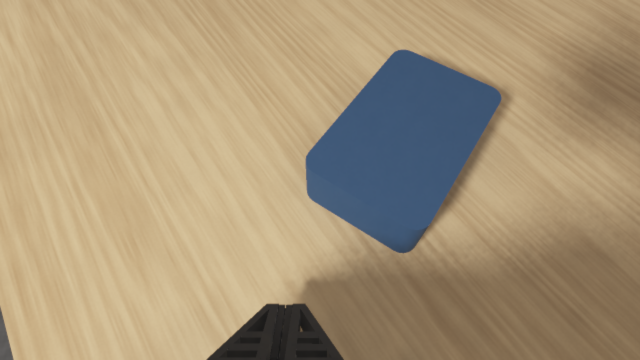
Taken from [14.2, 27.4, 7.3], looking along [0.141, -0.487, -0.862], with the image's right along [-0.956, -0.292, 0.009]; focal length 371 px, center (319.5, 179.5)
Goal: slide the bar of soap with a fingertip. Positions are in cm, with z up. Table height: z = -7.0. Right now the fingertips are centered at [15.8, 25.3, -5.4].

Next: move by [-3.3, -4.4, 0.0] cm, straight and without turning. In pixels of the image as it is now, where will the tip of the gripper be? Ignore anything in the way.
[407, 221]

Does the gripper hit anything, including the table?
Yes.

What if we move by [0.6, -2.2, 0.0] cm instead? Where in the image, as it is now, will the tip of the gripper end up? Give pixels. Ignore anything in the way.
[289, 245]
